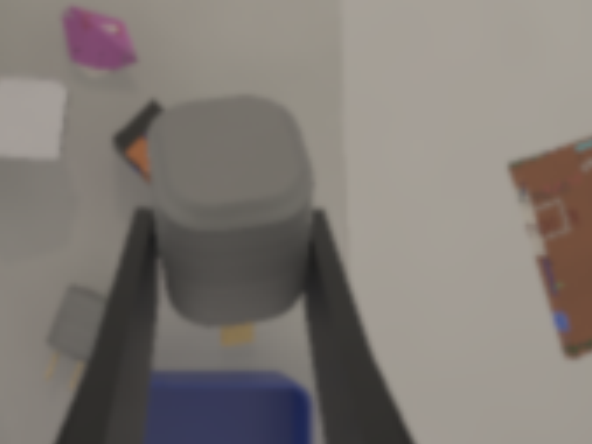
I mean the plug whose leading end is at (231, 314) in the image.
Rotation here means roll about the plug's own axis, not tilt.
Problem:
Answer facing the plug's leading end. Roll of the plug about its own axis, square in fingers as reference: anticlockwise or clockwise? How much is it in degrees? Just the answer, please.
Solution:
10 degrees clockwise
